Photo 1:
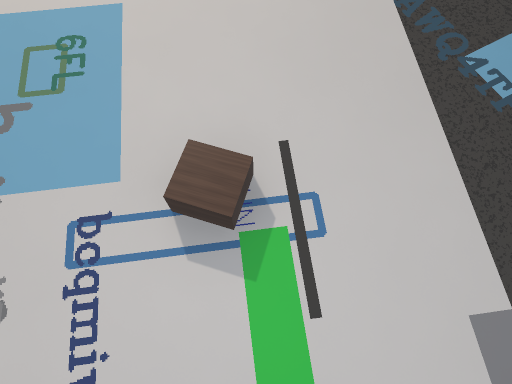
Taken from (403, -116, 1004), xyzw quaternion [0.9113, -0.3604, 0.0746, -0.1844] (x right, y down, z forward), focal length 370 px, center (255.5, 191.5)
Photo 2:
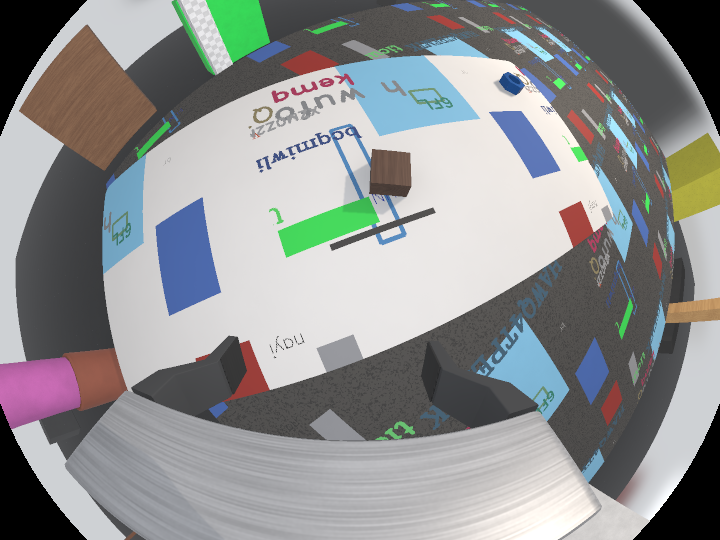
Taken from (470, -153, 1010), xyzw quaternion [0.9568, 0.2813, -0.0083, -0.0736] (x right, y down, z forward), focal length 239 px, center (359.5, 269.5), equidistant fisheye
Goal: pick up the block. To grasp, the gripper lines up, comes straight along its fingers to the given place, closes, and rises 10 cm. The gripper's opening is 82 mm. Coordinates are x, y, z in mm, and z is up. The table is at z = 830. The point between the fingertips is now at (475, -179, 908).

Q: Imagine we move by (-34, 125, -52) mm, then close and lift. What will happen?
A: The fingers miss it, and close on air.

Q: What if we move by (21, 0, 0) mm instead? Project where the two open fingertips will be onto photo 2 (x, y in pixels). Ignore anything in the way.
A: (278, 381) and (458, 378)

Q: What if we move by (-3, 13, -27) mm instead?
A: (269, 324) and (417, 326)
